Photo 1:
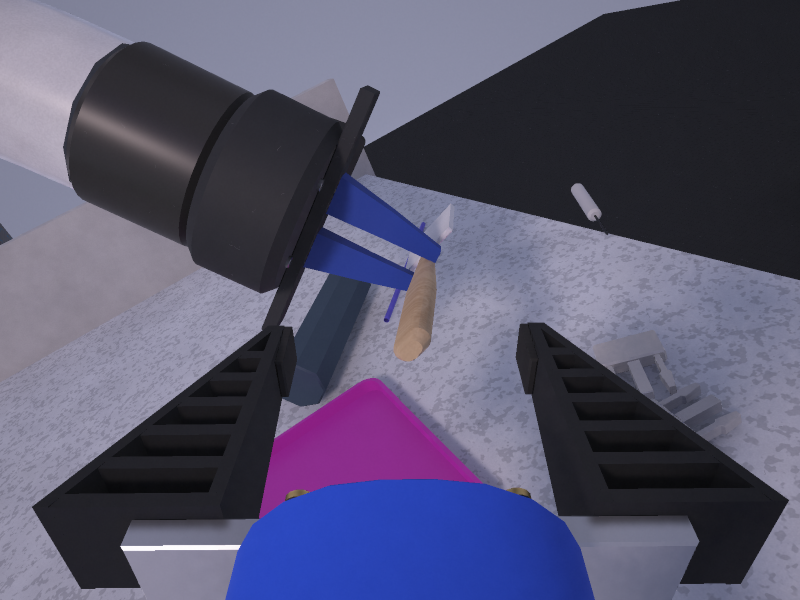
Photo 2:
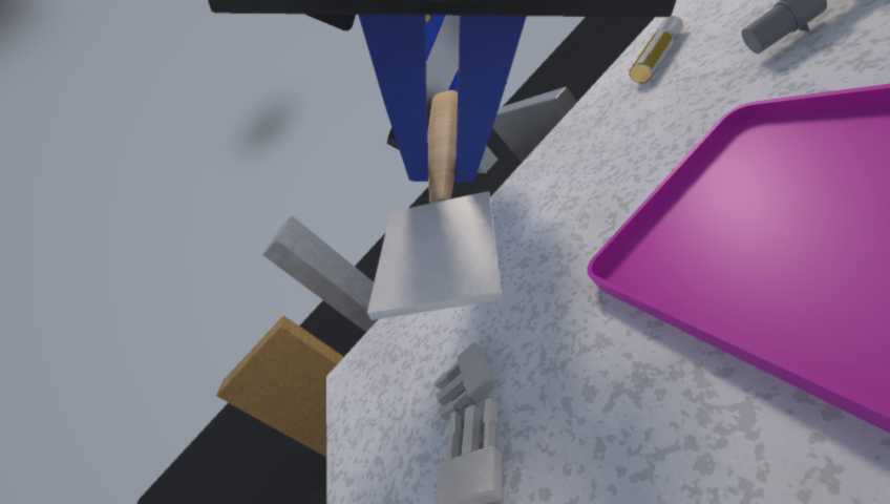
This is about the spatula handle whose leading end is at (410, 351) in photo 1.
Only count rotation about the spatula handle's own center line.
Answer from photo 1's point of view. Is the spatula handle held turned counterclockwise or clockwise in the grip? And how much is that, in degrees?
clockwise, 16 degrees

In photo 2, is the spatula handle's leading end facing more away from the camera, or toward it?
away

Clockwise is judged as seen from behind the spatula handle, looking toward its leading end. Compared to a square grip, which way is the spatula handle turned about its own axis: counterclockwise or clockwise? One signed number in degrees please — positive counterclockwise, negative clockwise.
16
